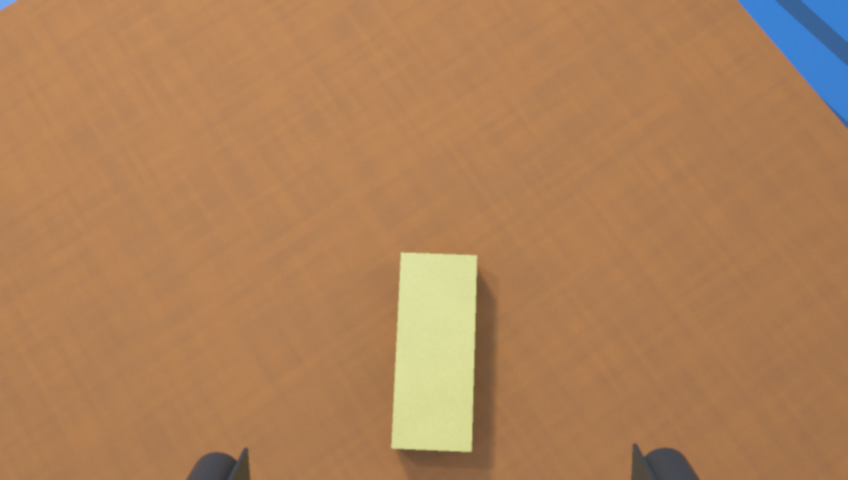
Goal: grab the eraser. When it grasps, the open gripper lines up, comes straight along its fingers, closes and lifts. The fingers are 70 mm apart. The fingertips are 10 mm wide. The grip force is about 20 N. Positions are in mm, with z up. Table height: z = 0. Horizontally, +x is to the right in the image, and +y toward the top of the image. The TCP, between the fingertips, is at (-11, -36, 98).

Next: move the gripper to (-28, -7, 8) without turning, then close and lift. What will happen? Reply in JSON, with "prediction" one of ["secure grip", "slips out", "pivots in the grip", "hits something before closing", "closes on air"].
{"prediction": "secure grip"}

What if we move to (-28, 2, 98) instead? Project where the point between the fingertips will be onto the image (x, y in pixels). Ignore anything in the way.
(351, 266)

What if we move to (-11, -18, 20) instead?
(439, 383)

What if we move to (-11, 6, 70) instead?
(438, 271)
